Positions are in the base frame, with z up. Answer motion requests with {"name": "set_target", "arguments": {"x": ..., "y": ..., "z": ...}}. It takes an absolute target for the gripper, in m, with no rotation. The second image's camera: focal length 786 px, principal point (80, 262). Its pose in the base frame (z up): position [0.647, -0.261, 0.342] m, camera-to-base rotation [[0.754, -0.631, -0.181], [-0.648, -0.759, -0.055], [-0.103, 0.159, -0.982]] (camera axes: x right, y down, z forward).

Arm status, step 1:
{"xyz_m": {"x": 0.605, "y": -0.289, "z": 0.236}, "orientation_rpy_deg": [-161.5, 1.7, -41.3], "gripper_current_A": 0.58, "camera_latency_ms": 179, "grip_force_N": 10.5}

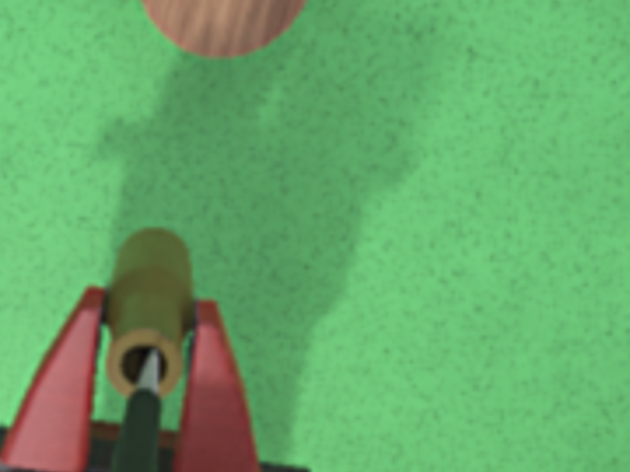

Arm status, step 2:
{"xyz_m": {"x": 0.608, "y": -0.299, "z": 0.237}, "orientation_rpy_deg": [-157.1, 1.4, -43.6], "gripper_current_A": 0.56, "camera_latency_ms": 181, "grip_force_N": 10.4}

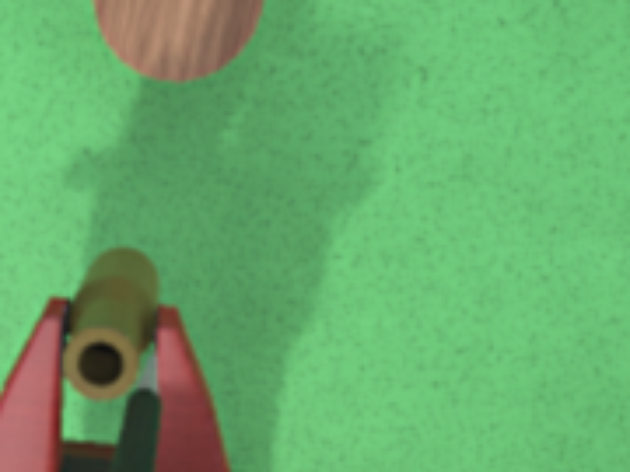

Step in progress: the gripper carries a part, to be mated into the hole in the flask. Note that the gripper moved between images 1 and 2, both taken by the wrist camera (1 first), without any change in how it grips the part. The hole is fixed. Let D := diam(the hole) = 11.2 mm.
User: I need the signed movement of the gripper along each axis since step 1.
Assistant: {"x": 0.003, "y": -0.010, "z": 0.001}
